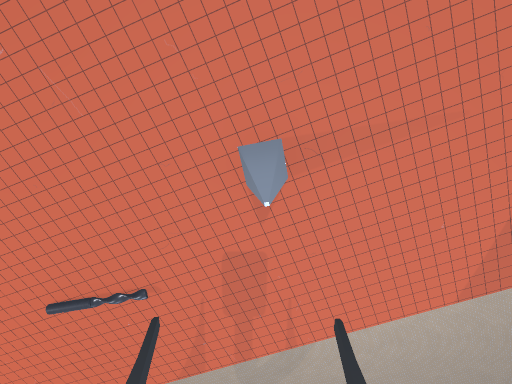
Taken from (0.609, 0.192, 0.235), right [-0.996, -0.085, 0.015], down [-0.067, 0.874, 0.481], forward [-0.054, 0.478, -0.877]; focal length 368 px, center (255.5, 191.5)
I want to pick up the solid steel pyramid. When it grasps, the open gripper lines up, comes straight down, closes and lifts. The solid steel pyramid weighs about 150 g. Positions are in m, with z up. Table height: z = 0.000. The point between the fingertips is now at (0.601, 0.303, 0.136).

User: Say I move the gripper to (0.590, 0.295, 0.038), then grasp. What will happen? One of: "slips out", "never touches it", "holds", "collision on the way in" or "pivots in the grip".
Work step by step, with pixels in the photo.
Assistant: Open fingertips: (211, 184) and (321, 186)
Their height above the table: 0.038 m
Way in: clear.
The fingers overlap it by 0.019 m from their tips.
Width at the pads: 0.012 m
Once gripped, the pads press on it about 15° from head-on.
Weight: about 150 g
Center of mass: (264, 172), 0.002 m horizontally from the middle of where it's gripped
The pads can hold that.
Answer: holds

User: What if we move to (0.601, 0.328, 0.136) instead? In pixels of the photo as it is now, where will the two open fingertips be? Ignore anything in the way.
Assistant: (161, 364) and (323, 364)

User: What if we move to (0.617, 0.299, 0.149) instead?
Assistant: (104, 343) and (299, 344)

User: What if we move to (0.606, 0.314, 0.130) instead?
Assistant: (150, 329) and (314, 330)

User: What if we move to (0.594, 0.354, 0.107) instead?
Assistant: (190, 348) and (319, 349)
